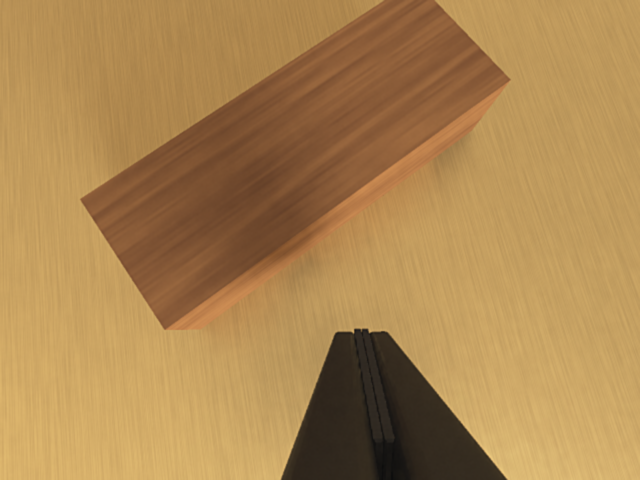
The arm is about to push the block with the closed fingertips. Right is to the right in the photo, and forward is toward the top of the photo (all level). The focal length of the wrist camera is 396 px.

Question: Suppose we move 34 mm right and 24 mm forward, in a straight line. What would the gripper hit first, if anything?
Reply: Nothing

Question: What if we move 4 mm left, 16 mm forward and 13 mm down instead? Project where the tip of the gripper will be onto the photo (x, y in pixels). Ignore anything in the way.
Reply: (339, 292)

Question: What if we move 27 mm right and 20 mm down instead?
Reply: (444, 347)
